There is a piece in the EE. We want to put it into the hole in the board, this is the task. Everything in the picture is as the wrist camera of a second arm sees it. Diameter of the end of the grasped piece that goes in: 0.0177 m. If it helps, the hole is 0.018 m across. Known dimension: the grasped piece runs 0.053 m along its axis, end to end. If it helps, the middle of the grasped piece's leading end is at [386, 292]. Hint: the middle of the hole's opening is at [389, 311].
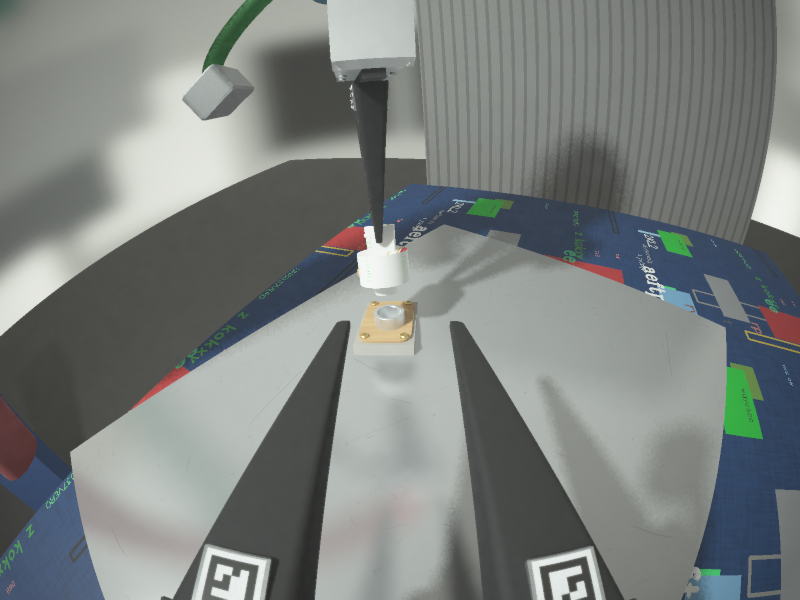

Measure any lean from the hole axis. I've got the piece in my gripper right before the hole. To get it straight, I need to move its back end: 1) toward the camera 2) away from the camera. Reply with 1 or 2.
1

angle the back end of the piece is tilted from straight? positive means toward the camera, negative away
-10°

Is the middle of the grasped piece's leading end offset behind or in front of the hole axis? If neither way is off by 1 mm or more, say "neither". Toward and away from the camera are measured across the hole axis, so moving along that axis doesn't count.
in front

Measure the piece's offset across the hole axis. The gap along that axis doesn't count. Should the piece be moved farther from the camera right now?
Yes
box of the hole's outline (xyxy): [378, 306, 399, 317]
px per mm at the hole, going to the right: 1.2
